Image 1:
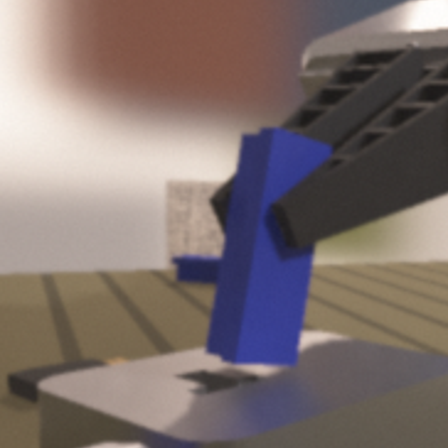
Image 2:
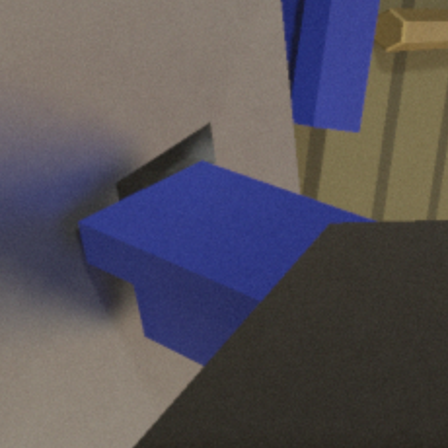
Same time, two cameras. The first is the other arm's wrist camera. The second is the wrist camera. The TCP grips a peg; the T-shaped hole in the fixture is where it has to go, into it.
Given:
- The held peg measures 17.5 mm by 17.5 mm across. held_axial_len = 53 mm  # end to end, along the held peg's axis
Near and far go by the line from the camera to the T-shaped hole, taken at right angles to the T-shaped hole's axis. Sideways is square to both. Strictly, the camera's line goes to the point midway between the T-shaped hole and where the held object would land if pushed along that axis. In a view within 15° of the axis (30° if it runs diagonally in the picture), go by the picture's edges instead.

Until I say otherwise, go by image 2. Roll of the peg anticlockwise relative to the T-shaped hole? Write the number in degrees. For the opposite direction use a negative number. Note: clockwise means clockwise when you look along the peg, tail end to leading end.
0
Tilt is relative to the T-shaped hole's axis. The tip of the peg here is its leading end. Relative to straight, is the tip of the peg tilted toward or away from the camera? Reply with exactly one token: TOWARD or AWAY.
AWAY
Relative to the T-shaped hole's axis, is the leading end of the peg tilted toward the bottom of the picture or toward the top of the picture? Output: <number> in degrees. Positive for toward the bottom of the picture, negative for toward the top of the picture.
-7
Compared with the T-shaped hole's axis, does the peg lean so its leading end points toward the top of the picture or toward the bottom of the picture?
Up
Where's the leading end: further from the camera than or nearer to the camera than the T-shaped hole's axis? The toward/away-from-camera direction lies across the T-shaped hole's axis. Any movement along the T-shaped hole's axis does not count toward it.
Nearer
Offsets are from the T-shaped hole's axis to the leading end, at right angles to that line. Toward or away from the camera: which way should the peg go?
Away from the camera
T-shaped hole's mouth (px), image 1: (212, 379)
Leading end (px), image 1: (242, 359)
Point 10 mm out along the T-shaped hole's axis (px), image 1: (212, 335)
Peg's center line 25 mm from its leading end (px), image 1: (259, 253)
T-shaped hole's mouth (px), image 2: (177, 218)
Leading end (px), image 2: (156, 258)
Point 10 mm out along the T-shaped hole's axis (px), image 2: (247, 234)
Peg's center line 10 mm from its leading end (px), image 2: (218, 285)
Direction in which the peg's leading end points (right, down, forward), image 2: [-0.80, -0.32, 0.51]
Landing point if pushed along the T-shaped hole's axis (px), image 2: (135, 253)
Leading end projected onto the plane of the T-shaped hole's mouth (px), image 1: (242, 372)
